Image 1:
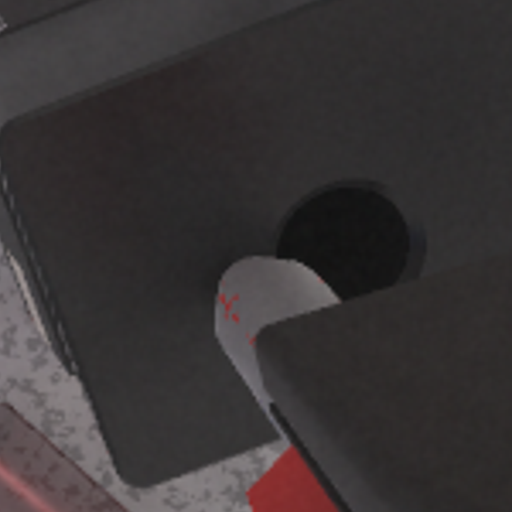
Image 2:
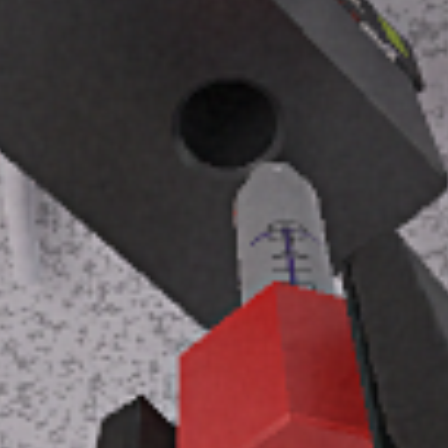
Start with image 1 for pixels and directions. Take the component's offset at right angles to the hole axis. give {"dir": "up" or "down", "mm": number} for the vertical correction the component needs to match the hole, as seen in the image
{"dir": "up", "mm": 3}
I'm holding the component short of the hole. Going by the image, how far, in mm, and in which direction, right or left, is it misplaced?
9 mm, left
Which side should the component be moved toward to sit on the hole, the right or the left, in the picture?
right
